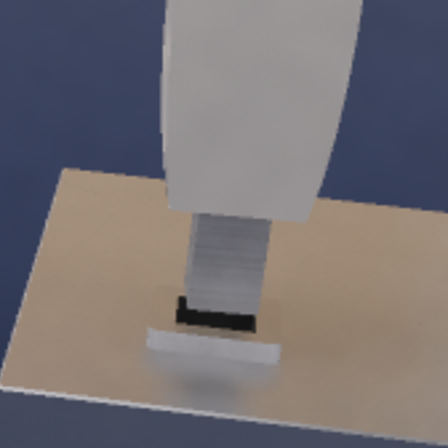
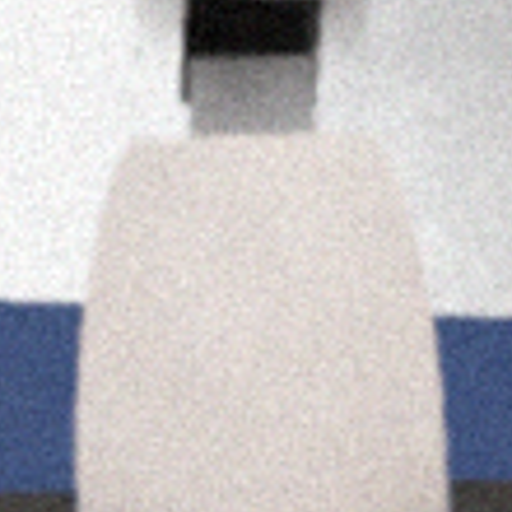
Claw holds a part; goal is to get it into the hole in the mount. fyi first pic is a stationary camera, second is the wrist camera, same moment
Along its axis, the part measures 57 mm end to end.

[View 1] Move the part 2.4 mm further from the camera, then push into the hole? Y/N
No. Roll the part 4 degrees clockwise, as seen from its back end. Then make that move, and guide it straight in.
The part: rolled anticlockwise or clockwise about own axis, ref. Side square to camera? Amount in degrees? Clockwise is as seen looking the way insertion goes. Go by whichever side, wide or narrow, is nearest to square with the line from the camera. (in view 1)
6 degrees anticlockwise
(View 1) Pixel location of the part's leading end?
x=220, y=300
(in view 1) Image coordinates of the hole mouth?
x=216, y=313
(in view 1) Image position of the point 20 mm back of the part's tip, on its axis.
x=244, y=121
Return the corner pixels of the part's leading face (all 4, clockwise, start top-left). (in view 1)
x=183, y=284, x=252, y=291, x=258, y=316, x=186, y=309
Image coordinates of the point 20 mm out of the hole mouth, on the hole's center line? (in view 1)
x=240, y=137
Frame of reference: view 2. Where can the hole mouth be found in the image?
x=250, y=50
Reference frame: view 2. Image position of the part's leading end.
x=250, y=105
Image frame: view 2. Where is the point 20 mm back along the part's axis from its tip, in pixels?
x=256, y=308
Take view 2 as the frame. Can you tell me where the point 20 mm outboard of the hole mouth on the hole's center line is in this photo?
x=255, y=245
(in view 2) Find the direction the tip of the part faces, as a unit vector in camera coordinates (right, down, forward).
[-0.01, -0.46, 0.89]
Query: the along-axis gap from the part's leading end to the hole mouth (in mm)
2.5
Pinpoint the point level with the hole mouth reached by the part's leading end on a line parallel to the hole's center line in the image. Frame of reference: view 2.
x=250, y=83
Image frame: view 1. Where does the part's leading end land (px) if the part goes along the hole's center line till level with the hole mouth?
x=217, y=321
